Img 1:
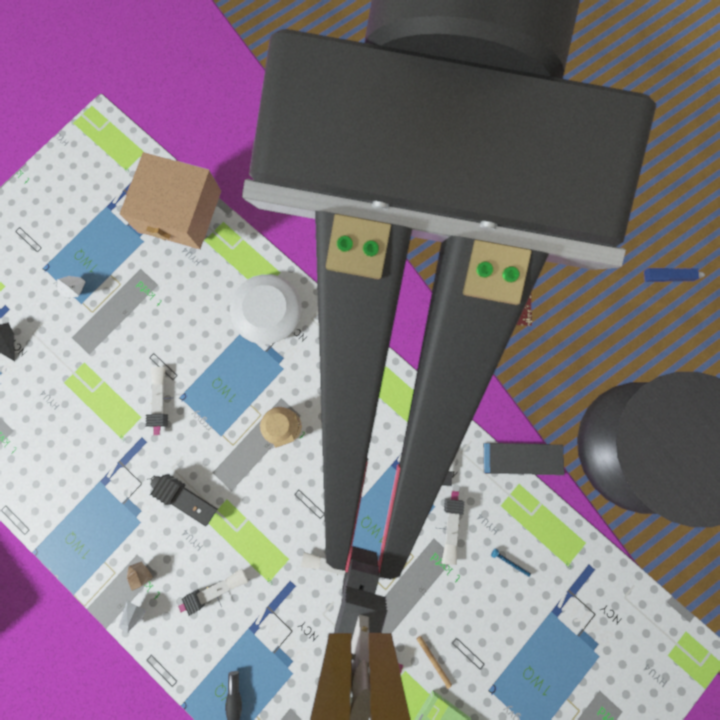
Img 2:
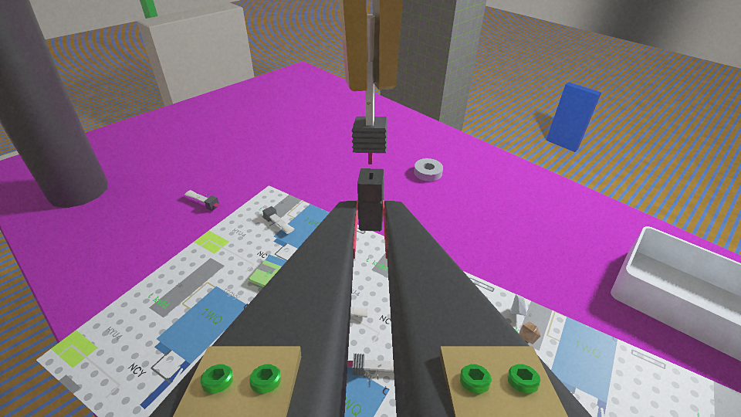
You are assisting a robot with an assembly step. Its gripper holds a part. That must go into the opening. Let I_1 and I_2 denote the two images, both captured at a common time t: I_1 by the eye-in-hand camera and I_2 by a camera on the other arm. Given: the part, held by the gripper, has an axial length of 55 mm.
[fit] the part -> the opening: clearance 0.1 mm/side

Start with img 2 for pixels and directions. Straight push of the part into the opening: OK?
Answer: Yes. It's lined up and straight, so push it straight in.
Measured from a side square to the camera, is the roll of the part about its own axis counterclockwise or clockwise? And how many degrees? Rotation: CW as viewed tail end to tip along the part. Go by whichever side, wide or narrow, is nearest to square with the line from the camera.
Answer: Unclear from this view: probably between 33° clockwise and 1° counterclockwise. A closer look or another angle would help.
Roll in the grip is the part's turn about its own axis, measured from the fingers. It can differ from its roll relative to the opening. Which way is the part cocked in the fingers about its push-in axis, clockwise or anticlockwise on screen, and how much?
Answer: clockwise, 15°
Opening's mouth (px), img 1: [360, 593]
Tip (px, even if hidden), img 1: [360, 602]
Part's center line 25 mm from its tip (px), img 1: [360, 643]
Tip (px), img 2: [370, 161]
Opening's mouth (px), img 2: [370, 176]
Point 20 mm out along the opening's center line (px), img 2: [370, 130]
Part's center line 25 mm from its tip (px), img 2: [369, 101]
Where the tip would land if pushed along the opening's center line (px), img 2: [370, 176]
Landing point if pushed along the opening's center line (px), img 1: [360, 593]
